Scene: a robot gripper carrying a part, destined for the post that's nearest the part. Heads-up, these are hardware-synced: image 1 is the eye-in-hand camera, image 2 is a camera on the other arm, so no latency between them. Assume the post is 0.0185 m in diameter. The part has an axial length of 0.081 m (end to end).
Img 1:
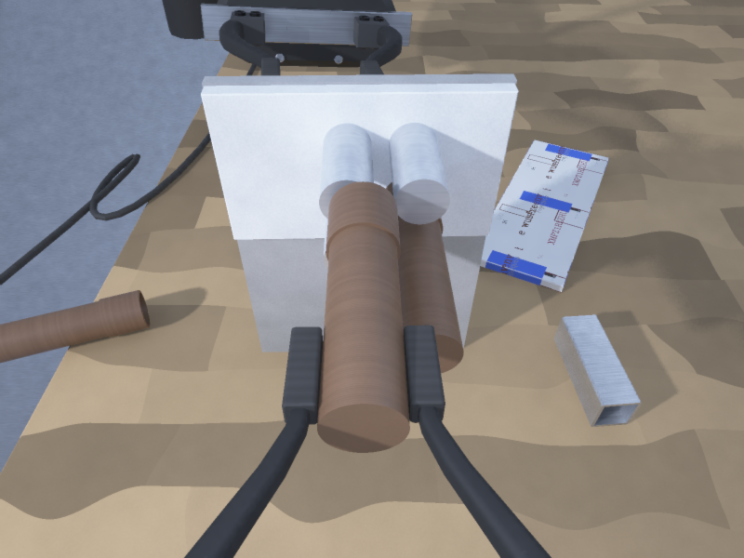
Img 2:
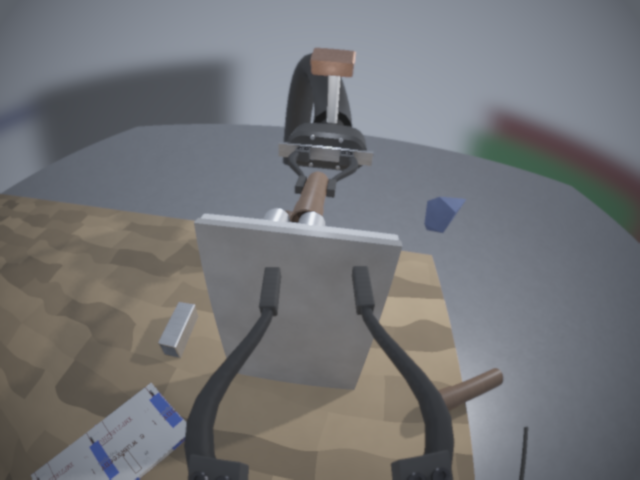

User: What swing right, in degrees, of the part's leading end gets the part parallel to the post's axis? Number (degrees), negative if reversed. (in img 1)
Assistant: -1
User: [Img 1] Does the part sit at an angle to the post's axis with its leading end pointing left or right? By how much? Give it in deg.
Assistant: right, 1 deg
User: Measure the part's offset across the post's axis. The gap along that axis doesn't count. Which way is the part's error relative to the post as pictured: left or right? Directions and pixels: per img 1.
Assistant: Right
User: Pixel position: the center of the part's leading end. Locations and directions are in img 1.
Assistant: (363, 210)
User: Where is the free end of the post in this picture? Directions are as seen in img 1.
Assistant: (347, 203)
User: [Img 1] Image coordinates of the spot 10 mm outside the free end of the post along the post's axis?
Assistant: (346, 222)
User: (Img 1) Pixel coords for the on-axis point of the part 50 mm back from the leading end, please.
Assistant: (363, 324)
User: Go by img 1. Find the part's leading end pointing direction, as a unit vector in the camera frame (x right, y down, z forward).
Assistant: [-0.01, -0.69, 0.72]
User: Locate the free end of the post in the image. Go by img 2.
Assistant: (311, 224)
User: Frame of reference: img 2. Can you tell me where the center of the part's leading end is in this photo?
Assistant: (304, 223)
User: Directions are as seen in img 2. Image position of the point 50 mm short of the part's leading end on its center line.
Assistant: (313, 194)
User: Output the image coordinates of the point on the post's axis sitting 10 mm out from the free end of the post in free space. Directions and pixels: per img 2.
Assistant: (313, 217)
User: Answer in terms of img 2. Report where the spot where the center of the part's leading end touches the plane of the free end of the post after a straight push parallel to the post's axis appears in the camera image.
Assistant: (304, 224)
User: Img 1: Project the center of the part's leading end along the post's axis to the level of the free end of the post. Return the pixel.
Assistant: (363, 206)
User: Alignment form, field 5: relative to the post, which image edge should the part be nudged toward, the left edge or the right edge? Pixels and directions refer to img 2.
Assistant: Right edge
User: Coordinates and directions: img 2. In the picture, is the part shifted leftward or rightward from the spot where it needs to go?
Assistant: It's shifted leftward.
